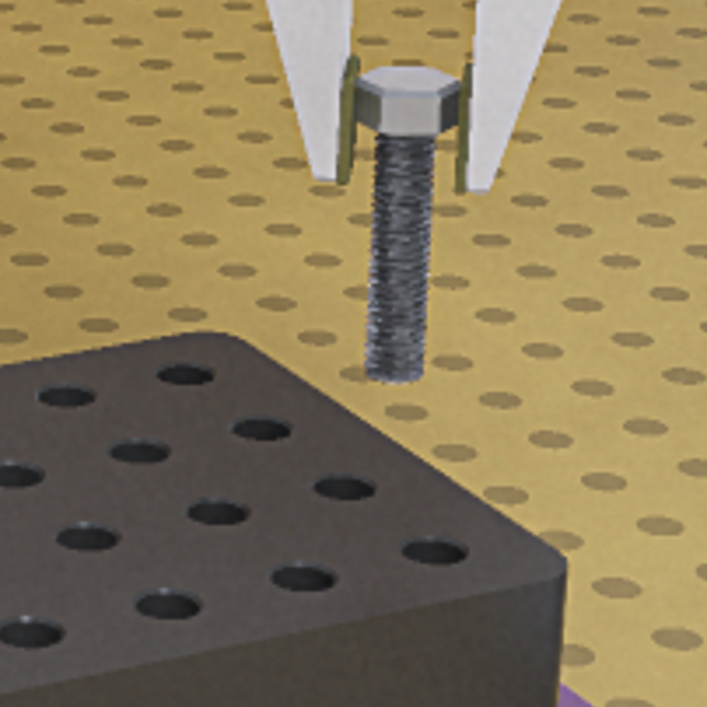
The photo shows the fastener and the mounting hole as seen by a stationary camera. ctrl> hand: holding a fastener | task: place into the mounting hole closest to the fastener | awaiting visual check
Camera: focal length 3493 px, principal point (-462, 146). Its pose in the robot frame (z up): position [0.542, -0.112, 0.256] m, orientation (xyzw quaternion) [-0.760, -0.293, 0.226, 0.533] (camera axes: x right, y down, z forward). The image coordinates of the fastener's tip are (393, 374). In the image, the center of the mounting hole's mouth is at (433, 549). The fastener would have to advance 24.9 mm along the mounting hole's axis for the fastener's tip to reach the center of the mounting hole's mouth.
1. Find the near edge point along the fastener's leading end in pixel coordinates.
(392, 384)
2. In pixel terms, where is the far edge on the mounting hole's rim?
(434, 536)
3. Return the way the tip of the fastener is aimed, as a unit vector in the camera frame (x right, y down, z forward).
[0.02, 0.96, 0.29]
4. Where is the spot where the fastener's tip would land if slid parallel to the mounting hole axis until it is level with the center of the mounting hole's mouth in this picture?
(384, 545)
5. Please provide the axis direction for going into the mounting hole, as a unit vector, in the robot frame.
[0.00, 0.00, -1.00]
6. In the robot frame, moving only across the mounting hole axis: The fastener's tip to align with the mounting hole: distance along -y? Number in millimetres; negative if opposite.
-3.0
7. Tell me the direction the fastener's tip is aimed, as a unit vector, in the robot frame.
[0.02, -0.03, -1.00]
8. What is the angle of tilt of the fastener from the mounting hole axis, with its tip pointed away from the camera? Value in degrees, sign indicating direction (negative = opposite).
-2.1
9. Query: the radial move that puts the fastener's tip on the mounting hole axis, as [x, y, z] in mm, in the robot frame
[5.7, 3.0, 0.0]
